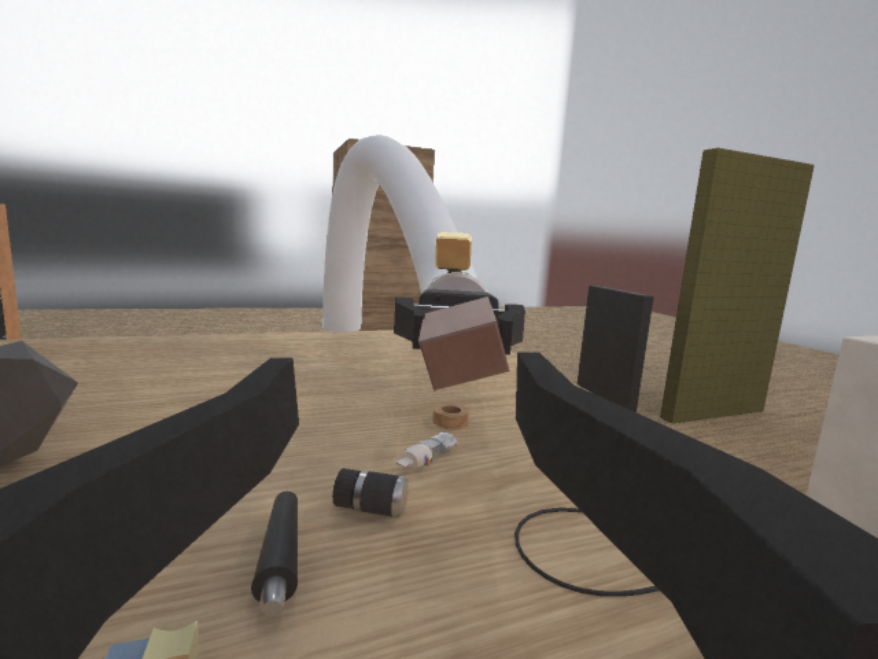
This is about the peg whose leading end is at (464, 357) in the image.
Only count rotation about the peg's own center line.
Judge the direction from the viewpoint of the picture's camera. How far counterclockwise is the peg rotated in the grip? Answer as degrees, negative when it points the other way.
19
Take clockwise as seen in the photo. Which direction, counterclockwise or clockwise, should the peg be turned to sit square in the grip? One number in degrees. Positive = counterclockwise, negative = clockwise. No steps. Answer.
-19
